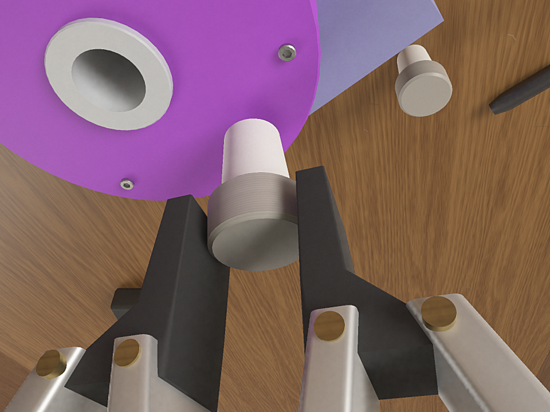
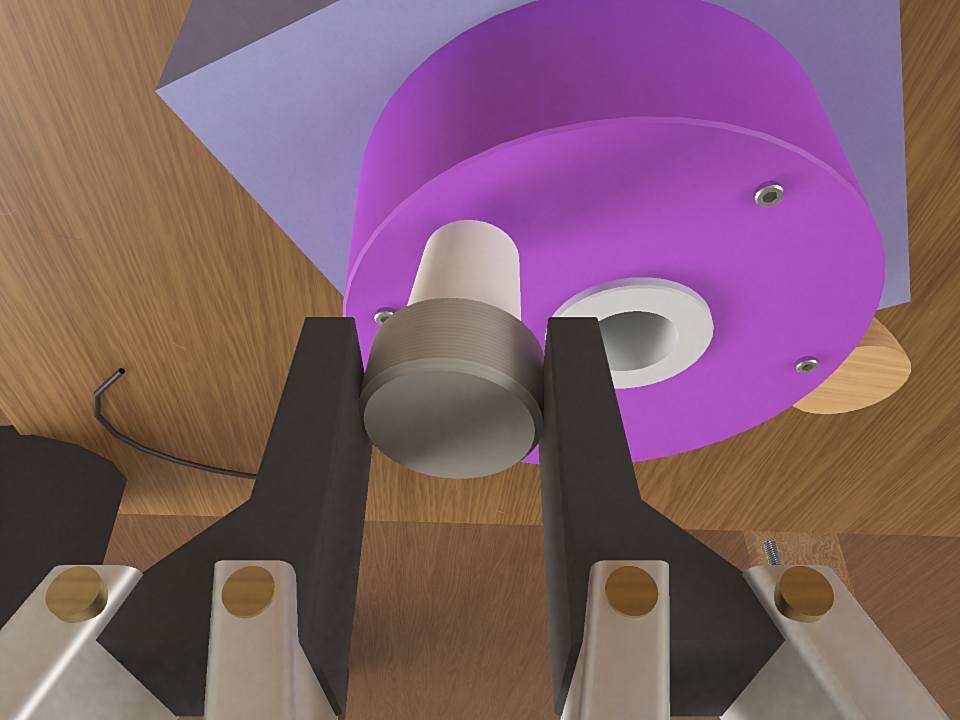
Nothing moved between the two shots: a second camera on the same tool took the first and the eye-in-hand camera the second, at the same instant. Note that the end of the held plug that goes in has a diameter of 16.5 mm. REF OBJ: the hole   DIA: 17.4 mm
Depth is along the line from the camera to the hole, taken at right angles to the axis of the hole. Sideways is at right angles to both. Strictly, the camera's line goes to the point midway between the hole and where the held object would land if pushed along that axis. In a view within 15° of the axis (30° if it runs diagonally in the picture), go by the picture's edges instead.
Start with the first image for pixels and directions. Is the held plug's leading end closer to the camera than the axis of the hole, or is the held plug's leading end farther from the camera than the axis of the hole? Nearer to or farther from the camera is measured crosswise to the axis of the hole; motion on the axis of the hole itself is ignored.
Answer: farther
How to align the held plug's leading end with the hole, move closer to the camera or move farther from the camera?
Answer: closer
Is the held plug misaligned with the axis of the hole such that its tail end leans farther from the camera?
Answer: yes
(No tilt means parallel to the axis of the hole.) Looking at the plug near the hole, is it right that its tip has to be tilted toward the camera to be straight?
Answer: No
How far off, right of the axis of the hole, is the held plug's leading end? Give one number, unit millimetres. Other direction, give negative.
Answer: 37
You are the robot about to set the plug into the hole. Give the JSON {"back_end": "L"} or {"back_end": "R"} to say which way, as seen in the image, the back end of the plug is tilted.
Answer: {"back_end": "R"}
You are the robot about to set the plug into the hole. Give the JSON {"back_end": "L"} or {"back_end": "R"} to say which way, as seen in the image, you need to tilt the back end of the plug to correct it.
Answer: {"back_end": "L"}
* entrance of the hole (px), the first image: [109, 82]
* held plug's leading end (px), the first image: [252, 139]
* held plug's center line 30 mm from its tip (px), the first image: [260, 235]
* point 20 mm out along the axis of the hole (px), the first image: [83, 135]
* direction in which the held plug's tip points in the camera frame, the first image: [-0.09, -0.79, 0.61]
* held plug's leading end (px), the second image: [471, 258]
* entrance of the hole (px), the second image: [629, 342]
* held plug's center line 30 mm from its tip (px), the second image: [451, 410]
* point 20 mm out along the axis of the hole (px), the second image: [644, 438]
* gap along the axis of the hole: 3 mm
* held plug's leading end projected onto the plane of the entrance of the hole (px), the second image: [471, 246]
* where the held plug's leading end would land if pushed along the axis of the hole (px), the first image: [252, 133]
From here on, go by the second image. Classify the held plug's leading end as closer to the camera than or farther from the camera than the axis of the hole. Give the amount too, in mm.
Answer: closer, 28 mm
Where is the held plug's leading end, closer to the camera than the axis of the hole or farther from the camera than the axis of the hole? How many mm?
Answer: closer, 28 mm
